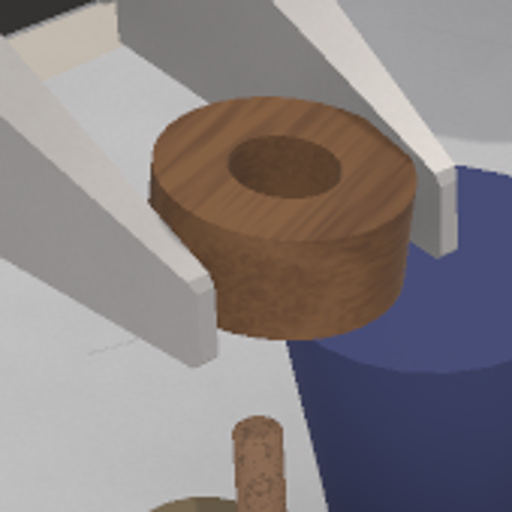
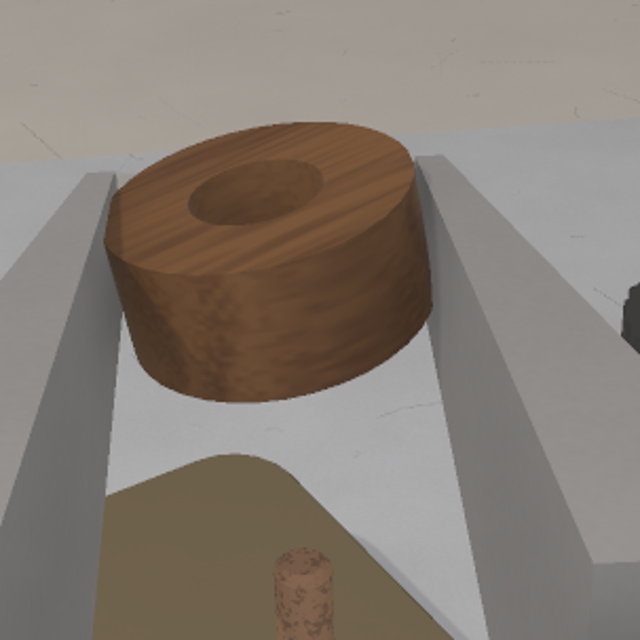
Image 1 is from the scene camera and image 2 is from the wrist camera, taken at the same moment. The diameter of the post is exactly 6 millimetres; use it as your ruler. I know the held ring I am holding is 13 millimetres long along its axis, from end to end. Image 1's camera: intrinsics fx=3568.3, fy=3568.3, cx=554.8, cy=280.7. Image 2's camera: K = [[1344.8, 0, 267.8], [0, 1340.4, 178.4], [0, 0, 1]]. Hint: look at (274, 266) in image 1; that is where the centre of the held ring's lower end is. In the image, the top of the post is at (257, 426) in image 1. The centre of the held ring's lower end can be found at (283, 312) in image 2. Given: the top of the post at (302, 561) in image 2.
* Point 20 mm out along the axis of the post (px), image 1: (249, 297)
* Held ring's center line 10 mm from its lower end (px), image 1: (282, 192)
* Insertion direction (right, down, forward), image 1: [-0.01, 0.77, 0.63]
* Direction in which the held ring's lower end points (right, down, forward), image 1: [-0.13, 0.82, 0.56]
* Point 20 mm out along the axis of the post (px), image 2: (295, 400)
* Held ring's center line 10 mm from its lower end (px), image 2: (262, 223)
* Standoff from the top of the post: 27.2 mm
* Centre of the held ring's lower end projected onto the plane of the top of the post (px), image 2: (293, 532)
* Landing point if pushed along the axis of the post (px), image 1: (283, 444)
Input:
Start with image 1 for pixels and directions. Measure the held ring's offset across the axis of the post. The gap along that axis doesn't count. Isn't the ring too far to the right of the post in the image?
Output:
Yes
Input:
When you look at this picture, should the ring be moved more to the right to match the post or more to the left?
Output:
left
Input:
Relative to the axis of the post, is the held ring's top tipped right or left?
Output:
Right
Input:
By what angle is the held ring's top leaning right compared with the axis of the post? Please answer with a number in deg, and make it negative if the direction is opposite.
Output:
7
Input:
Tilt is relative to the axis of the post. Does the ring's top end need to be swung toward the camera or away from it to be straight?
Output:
The top end needs to be swung toward the camera.
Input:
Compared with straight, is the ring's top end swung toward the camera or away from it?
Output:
The top end is swung away from the camera.
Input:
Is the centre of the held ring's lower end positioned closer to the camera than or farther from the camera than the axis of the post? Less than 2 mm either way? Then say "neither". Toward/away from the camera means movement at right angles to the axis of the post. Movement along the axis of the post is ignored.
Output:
Closer
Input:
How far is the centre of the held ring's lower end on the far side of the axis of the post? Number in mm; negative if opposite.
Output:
-3.5
